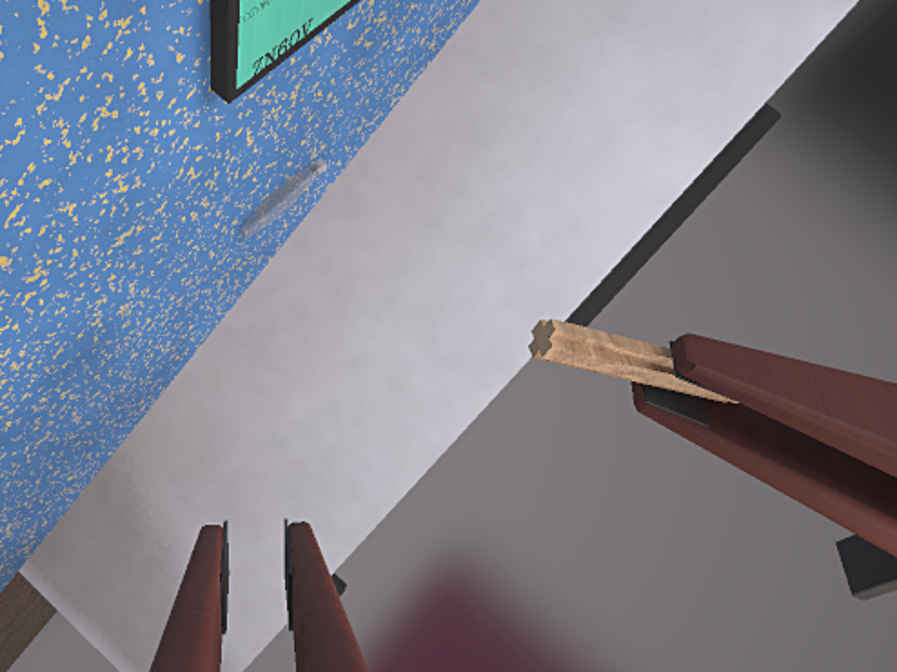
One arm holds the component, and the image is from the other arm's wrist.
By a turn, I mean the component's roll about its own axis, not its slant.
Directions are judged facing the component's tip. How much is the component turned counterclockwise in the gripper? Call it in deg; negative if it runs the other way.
+7
